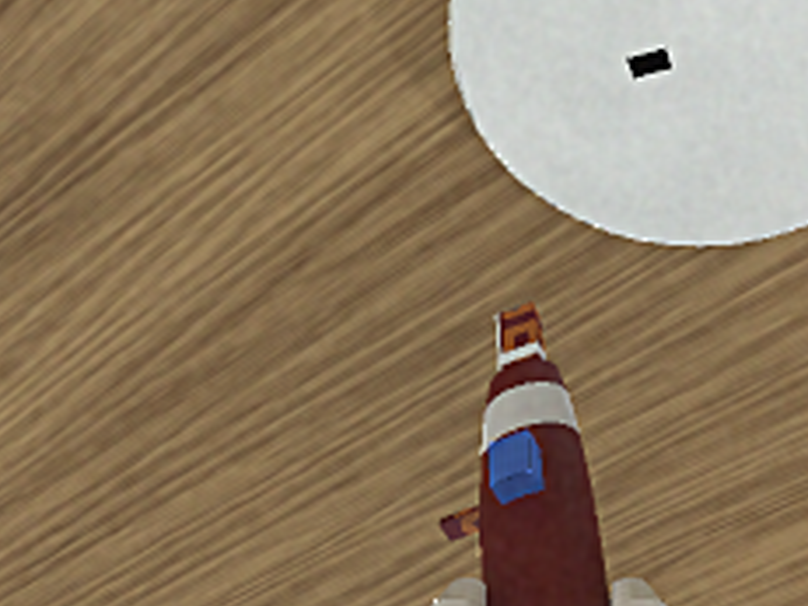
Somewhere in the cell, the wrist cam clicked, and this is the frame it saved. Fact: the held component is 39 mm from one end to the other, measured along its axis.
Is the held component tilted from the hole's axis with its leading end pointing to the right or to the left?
left
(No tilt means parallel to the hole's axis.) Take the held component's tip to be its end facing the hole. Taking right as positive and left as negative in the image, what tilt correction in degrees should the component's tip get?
10°
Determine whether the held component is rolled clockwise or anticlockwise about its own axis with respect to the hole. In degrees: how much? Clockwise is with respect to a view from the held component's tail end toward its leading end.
Unclear from this view: probably between 16 degrees clockwise and 12 degrees anticlockwise. A closer look or another angle would help.
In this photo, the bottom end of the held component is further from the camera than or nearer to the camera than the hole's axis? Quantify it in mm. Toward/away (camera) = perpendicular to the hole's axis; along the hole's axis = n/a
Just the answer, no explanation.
further, 16.0 mm
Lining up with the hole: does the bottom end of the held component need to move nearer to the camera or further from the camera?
nearer
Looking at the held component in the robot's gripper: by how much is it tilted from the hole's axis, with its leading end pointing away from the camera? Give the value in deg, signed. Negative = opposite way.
-1
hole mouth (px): x=649, y=63
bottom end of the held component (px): x=517, y=314
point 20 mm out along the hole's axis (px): x=659, y=165
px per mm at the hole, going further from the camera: 7.5
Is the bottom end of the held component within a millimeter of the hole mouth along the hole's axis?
no
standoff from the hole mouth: 23.9 mm
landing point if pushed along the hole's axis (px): x=535, y=170
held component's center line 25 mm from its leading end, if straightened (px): x=486, y=571
